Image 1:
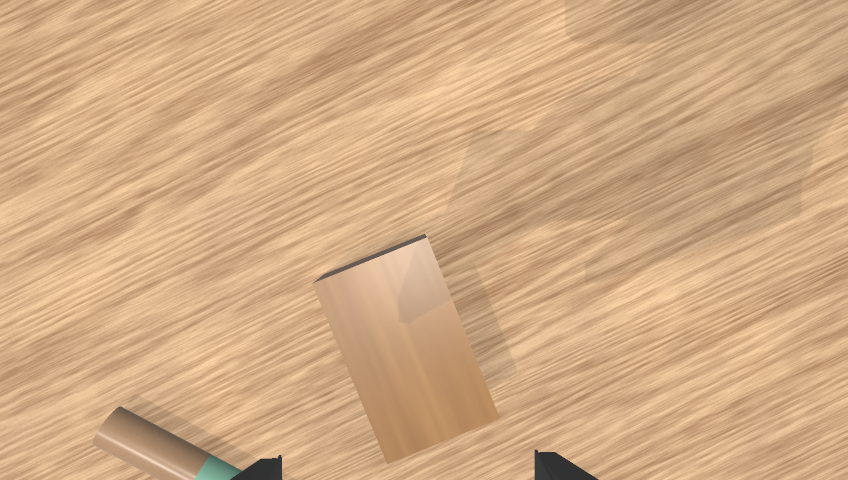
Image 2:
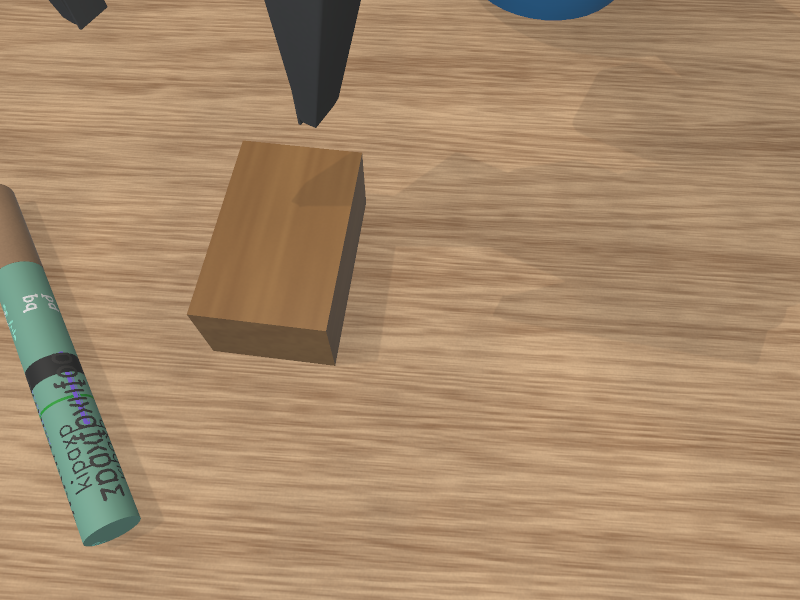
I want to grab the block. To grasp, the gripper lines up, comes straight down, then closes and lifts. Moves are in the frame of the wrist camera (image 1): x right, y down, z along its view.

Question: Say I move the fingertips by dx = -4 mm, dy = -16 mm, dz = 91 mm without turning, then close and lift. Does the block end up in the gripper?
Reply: Yes

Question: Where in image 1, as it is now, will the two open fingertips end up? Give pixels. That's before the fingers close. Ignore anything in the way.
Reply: [330, 335] and [479, 333]

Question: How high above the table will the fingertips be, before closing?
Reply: 13 mm

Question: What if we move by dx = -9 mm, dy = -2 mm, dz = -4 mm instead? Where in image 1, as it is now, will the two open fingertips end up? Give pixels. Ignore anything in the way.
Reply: [236, 470] and [498, 464]

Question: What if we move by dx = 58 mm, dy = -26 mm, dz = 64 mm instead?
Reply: [502, 320] and [670, 317]

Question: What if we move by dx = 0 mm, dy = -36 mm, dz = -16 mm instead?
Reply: [261, 326] and [549, 321]

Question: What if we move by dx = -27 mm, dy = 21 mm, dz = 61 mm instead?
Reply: [244, 463] and [417, 459]

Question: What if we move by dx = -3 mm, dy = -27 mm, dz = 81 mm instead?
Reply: [329, 310] and [484, 308]

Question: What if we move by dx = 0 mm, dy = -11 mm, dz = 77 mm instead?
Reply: [335, 355] and [493, 352]
